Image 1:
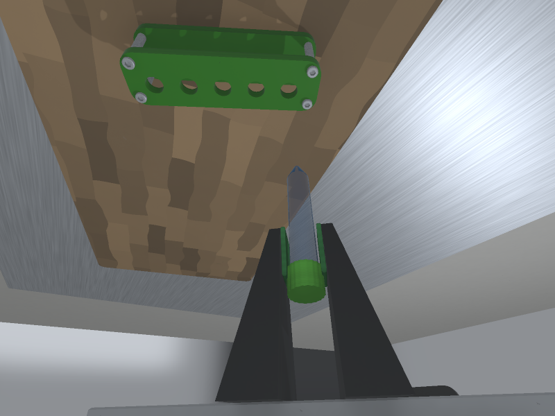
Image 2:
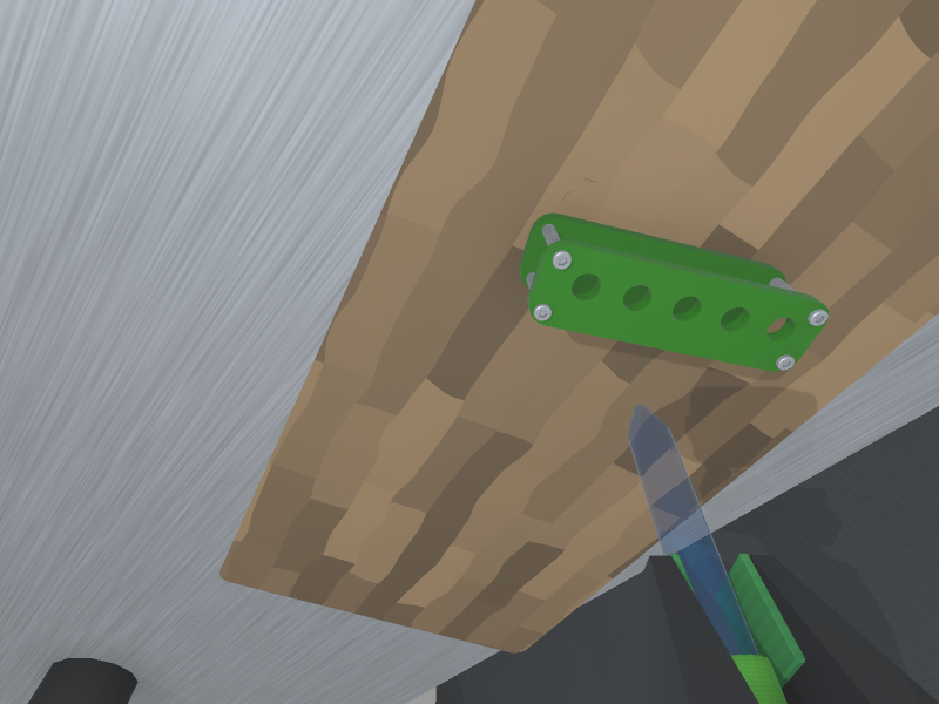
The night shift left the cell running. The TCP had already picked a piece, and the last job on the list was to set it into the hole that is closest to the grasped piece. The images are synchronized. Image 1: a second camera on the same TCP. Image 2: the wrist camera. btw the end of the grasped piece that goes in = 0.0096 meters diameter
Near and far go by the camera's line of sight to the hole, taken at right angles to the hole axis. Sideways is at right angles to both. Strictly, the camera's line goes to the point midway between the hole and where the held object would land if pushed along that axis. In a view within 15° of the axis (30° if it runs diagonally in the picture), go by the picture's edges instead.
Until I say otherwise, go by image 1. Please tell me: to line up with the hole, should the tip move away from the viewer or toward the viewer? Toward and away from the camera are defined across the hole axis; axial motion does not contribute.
Away

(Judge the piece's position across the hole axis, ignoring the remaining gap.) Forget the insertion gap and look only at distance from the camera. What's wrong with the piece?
Too close to the camera.

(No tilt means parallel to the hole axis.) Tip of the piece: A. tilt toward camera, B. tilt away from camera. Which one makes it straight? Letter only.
A
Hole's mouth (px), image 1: (288, 90)
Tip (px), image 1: (296, 167)
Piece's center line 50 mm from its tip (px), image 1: (303, 256)
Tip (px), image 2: (639, 407)
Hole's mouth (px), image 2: (586, 287)
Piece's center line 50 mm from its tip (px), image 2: (718, 631)
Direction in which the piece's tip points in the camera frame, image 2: [-0.02, -0.69, 0.72]
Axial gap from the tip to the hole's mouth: 64 mm
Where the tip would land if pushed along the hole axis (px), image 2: (583, 290)
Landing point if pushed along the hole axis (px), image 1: (290, 88)

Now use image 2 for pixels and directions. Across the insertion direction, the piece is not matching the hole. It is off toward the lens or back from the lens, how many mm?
Back from the lens, 1 mm.
